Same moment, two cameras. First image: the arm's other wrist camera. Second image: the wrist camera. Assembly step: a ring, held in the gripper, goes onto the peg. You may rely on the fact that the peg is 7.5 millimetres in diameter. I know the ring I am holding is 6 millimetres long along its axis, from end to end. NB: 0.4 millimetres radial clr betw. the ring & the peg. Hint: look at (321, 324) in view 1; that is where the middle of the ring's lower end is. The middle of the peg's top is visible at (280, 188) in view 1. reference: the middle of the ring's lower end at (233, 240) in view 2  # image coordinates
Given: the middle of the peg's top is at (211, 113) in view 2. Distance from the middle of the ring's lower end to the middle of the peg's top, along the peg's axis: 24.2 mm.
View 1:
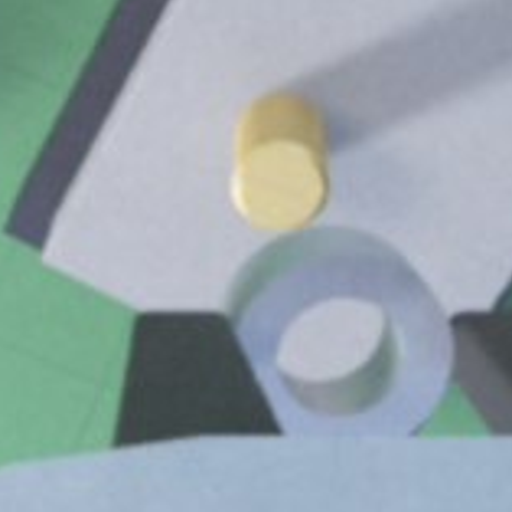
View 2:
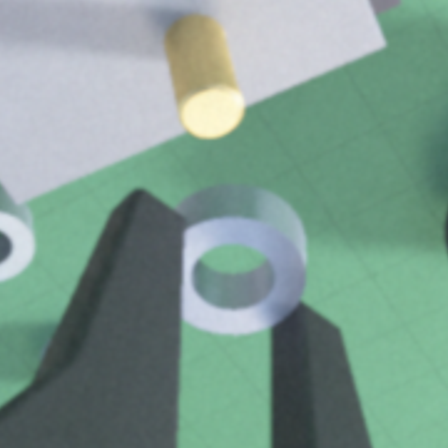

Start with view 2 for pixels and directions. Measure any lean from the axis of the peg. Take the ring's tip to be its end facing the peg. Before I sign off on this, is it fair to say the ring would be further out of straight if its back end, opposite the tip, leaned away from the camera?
No
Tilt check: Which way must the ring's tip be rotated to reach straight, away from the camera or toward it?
The tip must be rotated 8° toward the camera.
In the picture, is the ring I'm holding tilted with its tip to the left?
No
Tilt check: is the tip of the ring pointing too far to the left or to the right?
right
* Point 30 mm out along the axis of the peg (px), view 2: (253, 299)
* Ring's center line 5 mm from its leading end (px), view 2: (232, 271)
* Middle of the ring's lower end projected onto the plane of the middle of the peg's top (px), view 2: (200, 95)
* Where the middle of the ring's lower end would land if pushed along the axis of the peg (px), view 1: (315, 206)
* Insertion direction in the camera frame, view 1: [0.23, -0.31, 0.92]
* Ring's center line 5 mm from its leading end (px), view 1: (337, 352)
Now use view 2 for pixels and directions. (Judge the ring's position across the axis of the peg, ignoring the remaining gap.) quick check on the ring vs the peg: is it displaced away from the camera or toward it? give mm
toward the camera, 3 mm
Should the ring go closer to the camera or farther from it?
Farther
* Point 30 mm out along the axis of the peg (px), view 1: (281, 337)
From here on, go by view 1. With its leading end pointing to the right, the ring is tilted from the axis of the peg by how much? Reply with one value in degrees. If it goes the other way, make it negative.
-11
